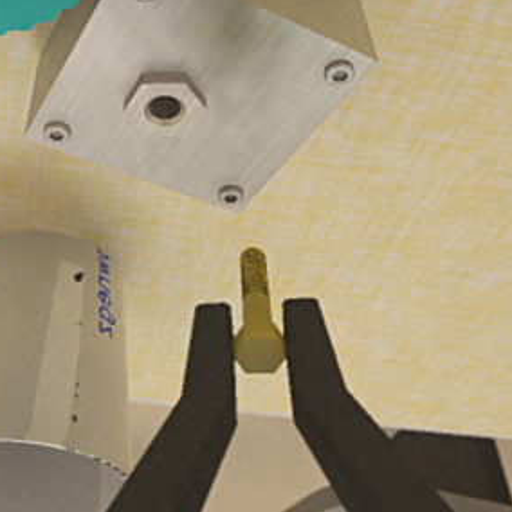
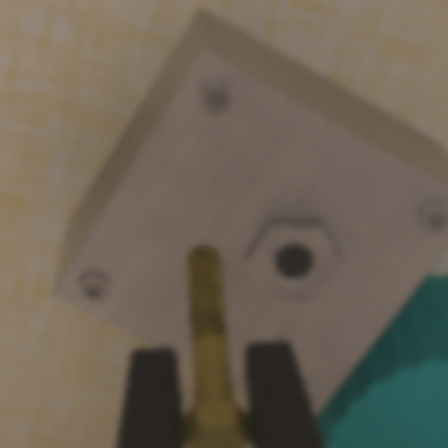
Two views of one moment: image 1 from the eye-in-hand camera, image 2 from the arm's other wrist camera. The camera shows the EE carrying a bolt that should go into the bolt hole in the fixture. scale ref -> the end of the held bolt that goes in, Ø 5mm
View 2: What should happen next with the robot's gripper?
Tilt the bolt's tail end 23° towards the camera, pivoting on its tip. Shift the bolt 14 mm right and 18 mm away from the camera. Then slide it straight in.
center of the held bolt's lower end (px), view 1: [252, 257]
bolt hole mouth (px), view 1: [164, 111]
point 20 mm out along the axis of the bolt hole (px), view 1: [164, 185]
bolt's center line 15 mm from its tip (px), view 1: [256, 302]
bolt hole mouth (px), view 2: [294, 265]
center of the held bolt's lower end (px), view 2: [203, 255]
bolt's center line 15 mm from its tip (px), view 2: [210, 344]
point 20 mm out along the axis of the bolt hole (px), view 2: [309, 328]
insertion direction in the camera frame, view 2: [0.06, -0.36, 0.93]
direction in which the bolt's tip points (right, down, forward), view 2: [0.01, -0.69, 0.72]
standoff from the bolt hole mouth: 25 mm
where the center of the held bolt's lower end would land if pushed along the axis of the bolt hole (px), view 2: [199, 182]
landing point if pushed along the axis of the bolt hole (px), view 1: [244, 161]
